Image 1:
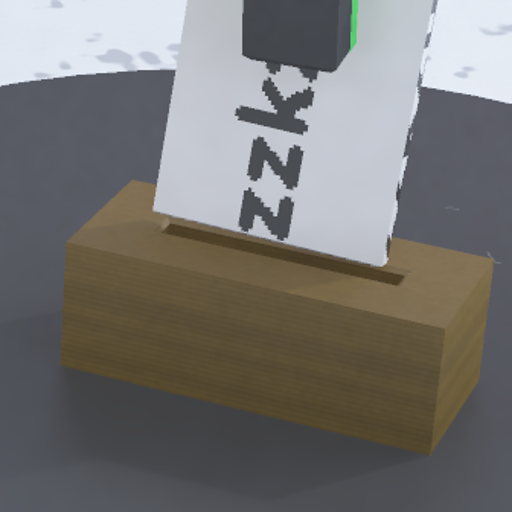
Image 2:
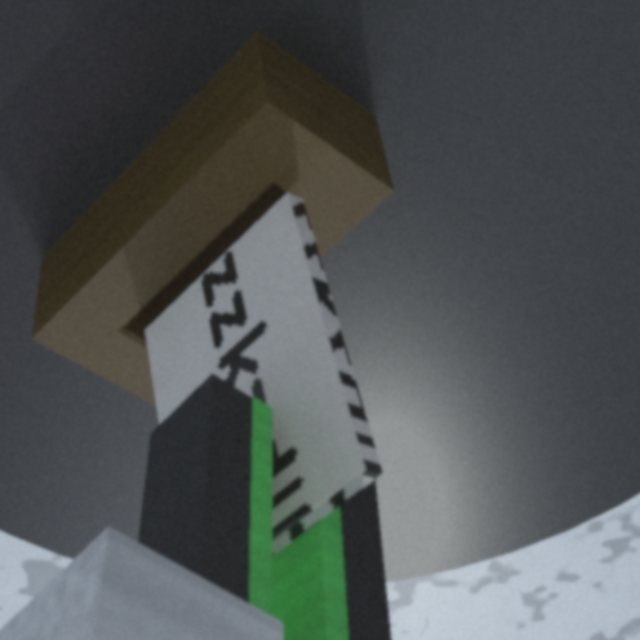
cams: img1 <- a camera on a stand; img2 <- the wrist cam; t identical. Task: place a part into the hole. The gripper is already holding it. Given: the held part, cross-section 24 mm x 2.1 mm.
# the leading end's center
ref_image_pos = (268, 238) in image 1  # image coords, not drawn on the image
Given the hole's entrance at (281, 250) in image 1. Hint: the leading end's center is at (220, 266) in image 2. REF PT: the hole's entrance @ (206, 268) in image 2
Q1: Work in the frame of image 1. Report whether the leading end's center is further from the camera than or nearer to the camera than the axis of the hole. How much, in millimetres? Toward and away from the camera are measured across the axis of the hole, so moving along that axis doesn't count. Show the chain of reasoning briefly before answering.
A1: Image 1: leading end at (268, 238), hole at (281, 250)
Image 2: leading end at (220, 266), hole at (206, 268)
Let g be the gap along the axis, d the offset away from image 1's camera, and s the offset to the right in image 1
s ≈ -1.3 mm
In image 1 it looks 1.1 mm out along the axis: 0.9 g + 0.43 d = 1.1
In image 2 it looks 1.5 mm across the axis (right is positive): 0.92 d - 0.4 s = 1.5
Solving: g = 0.7 mm, d = 1.1 mm
Answer: 1.1 mm further
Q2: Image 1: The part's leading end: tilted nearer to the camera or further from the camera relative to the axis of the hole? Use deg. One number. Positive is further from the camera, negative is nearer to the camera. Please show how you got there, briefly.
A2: Leading end at (268, 238)
10 mm back along its center line: (286, 141)
If it were straight, that would be at (276, 145)
The difference has a component of 6.8 px further from the camera
At about 4.01 px/mm, that's 6.8 / 4.01 = 1.7 mm
Its back end leans asin(1.7 / 10) = 10° that way, so its leading end points nearer to the camera
Answer: -10
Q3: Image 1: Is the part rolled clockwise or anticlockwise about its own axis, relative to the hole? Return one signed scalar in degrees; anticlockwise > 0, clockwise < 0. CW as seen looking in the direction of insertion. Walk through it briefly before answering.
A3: Across its leading end, its midline runs from (155, 210) to (384, 266)
Matched to the hole, that would run from (157, 209) to (383, 267)
So it's rolled about 2° anticlockwise
Answer: 2
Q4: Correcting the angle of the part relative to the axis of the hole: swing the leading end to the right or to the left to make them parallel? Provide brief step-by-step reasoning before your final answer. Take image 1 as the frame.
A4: Leading end at (268, 238)
10 mm back along its center line: (286, 141)
If it were straight, that would be at (276, 145)
The difference has a component of 9.1 px to the right
At about 10.22 px/mm, that's 9.1 / 10.22 = 0.9 mm
Its back end leans asin(0.9 / 10) = 5° that way, so its leading end points to the left
Answer: right
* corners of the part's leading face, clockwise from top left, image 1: (152, 212), (159, 208), (386, 264), (381, 268)
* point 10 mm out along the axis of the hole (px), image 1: (289, 158)
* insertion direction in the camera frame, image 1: [-0.07, 0.88, 0.47]
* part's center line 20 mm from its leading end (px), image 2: (255, 426)
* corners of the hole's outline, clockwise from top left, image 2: (122, 330), (273, 185), (296, 200), (144, 342)
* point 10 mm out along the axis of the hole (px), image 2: (209, 333)
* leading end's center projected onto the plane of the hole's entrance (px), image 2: (220, 261)
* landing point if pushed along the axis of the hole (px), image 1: (268, 245)
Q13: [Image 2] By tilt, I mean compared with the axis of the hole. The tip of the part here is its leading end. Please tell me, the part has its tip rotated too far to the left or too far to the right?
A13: Too far to the left.
